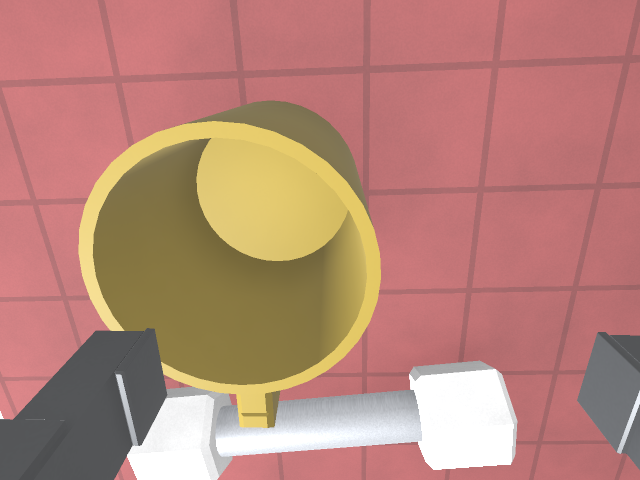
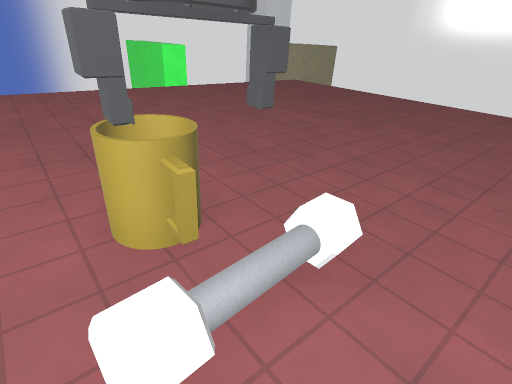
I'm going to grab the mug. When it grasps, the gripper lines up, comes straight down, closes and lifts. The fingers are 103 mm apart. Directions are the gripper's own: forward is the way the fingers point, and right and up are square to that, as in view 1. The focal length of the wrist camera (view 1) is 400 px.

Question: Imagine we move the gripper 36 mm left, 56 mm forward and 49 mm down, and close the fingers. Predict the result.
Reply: It's held firmly, and lifts cleanly.
